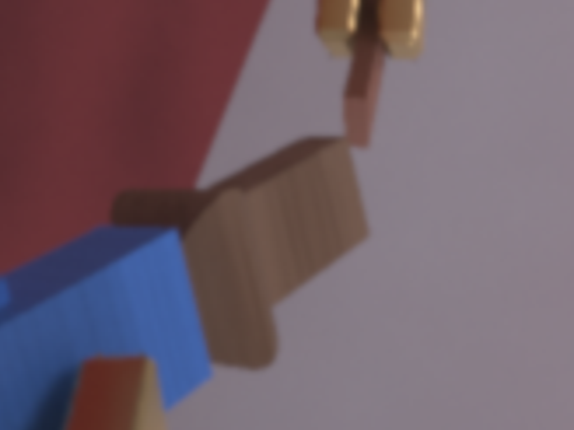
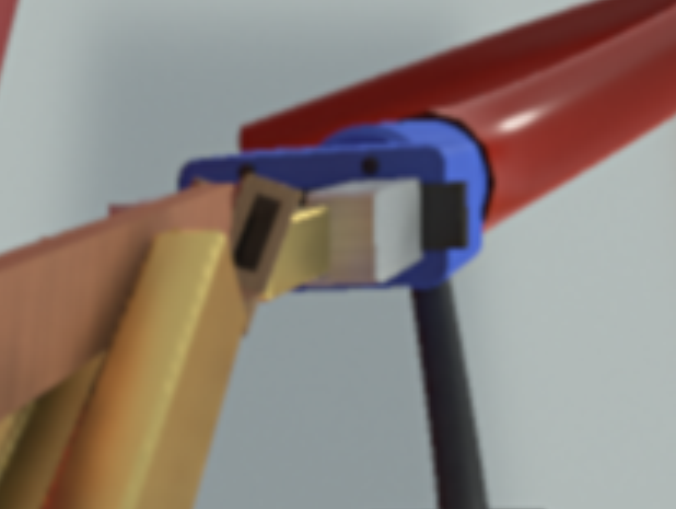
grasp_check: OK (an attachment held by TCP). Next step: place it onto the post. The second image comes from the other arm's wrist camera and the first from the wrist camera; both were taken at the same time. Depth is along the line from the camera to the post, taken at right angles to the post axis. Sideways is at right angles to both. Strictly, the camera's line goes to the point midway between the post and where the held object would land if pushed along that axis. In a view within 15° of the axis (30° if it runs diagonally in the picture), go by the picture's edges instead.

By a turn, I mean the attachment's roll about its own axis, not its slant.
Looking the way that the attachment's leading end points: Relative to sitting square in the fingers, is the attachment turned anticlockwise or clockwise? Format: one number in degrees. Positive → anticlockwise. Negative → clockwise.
15
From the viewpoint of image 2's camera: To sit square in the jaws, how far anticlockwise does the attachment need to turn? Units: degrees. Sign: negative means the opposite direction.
15
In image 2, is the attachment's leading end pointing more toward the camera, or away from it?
Toward
